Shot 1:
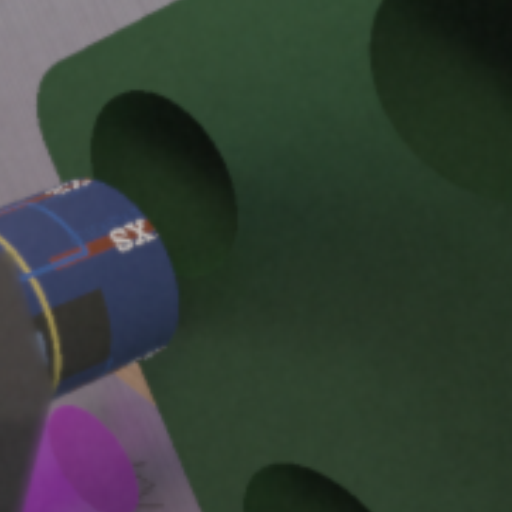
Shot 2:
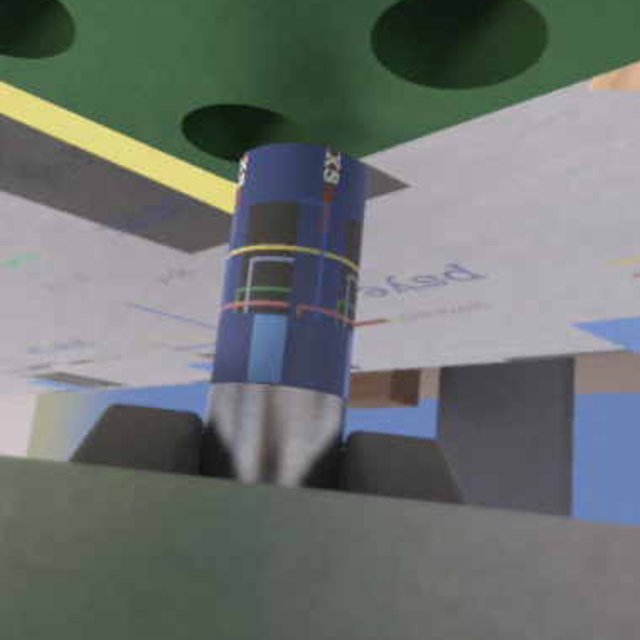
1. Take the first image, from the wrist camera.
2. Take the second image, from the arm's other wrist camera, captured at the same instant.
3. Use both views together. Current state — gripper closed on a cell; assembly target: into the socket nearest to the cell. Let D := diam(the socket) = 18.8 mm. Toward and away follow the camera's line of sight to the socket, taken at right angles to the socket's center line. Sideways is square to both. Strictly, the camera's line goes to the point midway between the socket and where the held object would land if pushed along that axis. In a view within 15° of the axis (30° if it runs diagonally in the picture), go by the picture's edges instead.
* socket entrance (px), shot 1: x=159, y=183
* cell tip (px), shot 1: x=110, y=266
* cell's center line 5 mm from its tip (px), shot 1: x=71, y=282
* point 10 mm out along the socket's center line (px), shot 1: x=79, y=214
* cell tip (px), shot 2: x=304, y=170
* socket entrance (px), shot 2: x=245, y=137
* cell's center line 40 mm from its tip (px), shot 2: x=271, y=454
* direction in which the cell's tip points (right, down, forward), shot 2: [0.11, -0.97, 0.24]
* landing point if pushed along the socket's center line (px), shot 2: x=307, y=143
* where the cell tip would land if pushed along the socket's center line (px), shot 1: x=142, y=252
